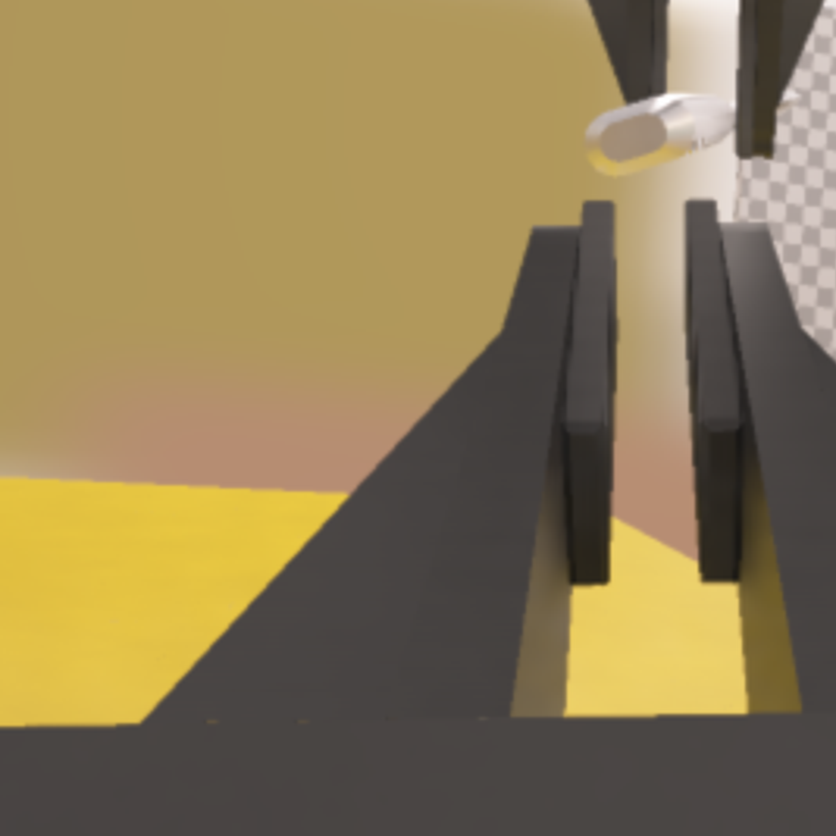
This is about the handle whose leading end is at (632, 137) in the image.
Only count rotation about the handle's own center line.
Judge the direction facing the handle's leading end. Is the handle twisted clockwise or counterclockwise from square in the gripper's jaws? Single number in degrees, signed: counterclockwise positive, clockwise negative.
19
